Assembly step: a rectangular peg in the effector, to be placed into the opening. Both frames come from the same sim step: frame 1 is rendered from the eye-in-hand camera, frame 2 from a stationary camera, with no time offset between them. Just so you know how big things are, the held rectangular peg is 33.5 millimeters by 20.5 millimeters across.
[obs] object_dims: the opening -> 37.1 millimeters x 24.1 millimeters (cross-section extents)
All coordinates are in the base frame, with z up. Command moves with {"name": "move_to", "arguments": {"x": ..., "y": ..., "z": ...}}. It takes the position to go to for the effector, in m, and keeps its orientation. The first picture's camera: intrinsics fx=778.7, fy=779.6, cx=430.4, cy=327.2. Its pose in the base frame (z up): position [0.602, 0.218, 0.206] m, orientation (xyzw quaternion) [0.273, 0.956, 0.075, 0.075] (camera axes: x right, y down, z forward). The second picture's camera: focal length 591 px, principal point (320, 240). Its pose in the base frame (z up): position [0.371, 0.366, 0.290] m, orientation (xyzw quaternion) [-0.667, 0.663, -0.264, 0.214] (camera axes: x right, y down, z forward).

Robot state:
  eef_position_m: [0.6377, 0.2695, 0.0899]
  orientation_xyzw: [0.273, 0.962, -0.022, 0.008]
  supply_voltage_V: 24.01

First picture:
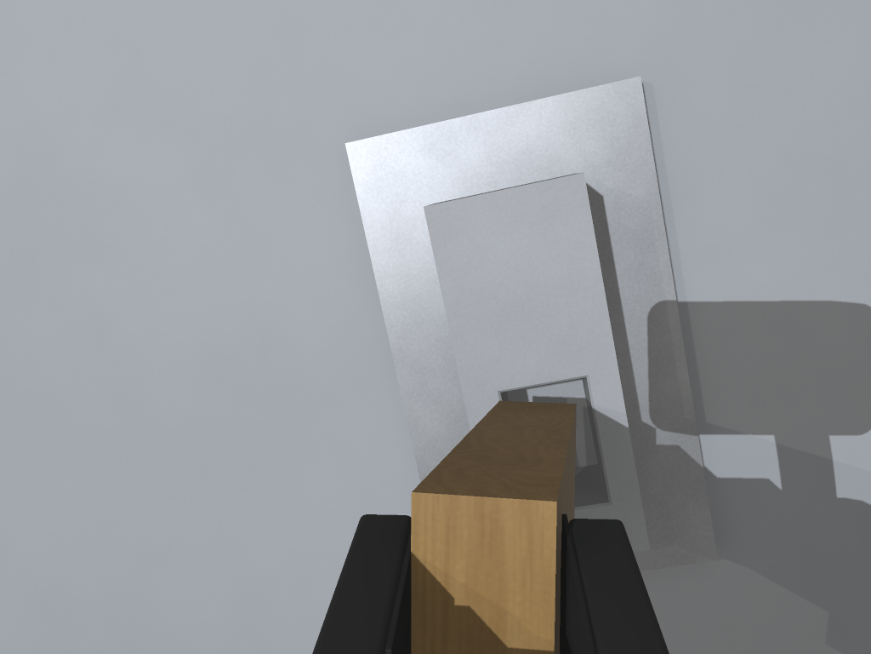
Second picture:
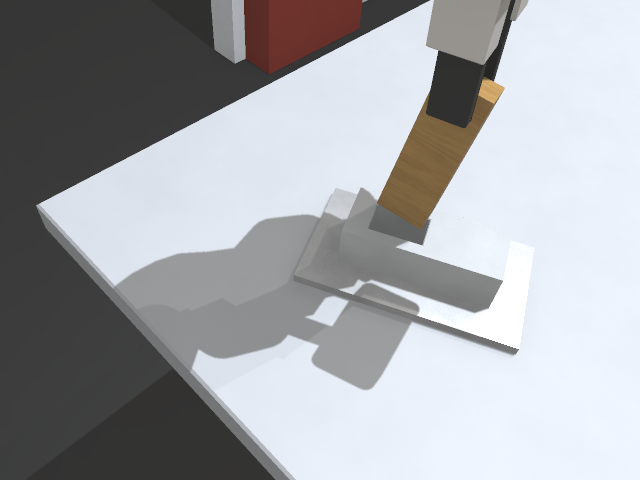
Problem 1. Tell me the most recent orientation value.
[0.273, 0.962, -0.022, 0.008]

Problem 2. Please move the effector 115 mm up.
{"name": "move_to", "arguments": {"x": 0.6377, "y": 0.2695, "z": 0.2049}}

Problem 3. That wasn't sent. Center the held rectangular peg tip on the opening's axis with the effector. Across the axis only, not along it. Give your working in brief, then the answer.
Now at [0.6377, 0.2695, 0.0899]
Move by [-0.0052, 0.0021, 0.0000]
x: 0.6377 - 0.0052 = 0.6325
y: 0.2695 + 0.0021 = 0.2716
z: 0.0899 + 0.0000 = 0.0899
Answer: {"name": "move_to", "arguments": {"x": 0.6325, "y": 0.2716, "z": 0.0899}}
